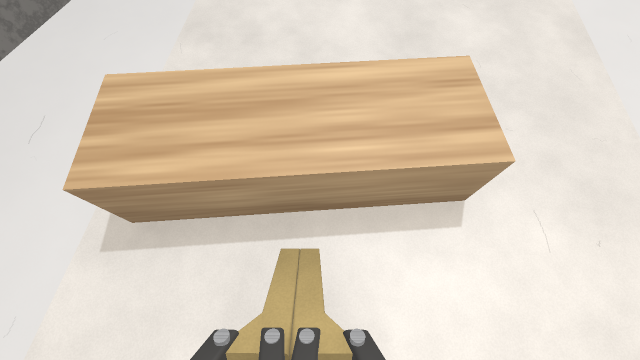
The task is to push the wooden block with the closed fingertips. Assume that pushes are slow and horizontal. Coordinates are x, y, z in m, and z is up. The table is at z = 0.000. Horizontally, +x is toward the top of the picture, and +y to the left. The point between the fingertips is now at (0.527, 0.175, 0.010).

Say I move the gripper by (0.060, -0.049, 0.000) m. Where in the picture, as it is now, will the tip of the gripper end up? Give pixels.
(391, 156)

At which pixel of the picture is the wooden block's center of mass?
(296, 141)

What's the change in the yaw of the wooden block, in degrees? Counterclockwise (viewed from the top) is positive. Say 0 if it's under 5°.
19

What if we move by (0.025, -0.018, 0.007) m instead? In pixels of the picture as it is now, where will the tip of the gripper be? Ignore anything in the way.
(339, 211)
